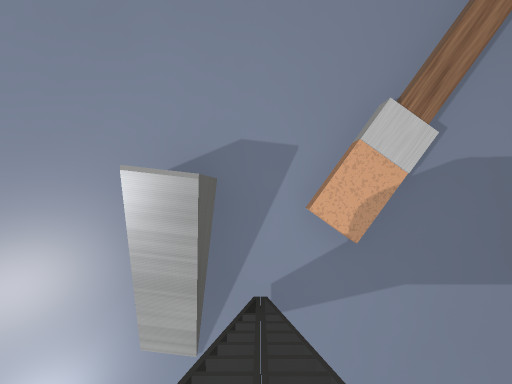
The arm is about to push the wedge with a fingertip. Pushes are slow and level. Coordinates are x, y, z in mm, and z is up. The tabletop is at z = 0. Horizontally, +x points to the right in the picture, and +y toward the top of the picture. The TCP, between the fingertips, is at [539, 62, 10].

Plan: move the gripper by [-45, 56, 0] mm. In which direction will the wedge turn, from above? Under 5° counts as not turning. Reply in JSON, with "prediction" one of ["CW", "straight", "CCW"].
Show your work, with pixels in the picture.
The push goes from [260, 311] to [175, 206].
In the picture, it goes mostly up.
The center of mass is at [173, 242]. Projected to the push's height, it's at [177, 240].
The push's line passes right of the center of mass.
Pushing up, right of the center of mass, turns it counterclockwise.
Answer: {"prediction": "CCW"}
